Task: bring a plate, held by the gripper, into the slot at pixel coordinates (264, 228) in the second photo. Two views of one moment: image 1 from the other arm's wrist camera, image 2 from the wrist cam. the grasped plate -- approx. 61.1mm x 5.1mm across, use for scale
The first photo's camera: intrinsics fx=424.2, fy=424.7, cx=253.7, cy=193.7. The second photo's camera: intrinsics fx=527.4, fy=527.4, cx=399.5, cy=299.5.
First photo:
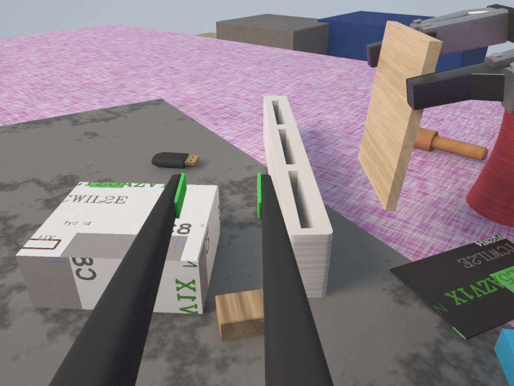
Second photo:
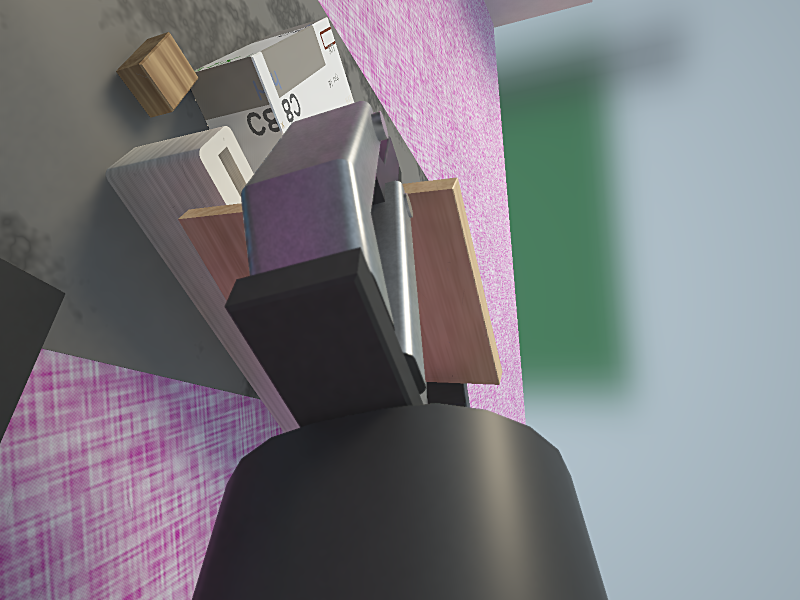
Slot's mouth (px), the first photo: [299, 196]
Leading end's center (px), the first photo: [374, 181]
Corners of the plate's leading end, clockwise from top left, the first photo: [357, 158], [365, 159], [395, 211], [384, 210]
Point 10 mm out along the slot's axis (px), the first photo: [300, 180]
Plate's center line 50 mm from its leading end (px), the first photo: [396, 90]
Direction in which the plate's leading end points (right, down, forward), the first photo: [-0.08, 0.87, 0.48]
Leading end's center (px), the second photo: [233, 300]
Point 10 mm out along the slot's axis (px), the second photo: [287, 225]
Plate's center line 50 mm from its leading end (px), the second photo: [379, 296]
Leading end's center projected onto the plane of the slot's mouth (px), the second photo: [212, 302]
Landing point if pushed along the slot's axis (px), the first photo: [372, 194]

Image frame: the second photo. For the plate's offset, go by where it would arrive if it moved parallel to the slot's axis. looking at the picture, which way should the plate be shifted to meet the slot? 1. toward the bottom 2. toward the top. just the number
2

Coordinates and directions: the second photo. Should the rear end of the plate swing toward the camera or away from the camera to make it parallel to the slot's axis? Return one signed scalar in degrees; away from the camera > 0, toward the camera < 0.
+4

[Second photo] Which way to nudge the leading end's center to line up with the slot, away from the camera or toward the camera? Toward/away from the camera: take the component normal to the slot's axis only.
Away

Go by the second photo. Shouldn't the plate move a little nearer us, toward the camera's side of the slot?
No

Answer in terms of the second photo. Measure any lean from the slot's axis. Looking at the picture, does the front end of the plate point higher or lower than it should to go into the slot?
higher

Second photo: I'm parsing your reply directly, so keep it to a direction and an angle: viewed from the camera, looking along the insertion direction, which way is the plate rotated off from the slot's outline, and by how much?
clockwise 2°

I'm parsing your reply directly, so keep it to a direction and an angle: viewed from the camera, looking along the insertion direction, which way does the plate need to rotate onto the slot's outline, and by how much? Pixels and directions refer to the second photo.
counterclockwise 2°

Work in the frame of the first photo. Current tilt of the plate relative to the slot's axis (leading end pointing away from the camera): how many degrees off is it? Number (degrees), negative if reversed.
-2

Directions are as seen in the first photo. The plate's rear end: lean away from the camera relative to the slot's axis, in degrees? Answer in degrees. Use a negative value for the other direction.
+2
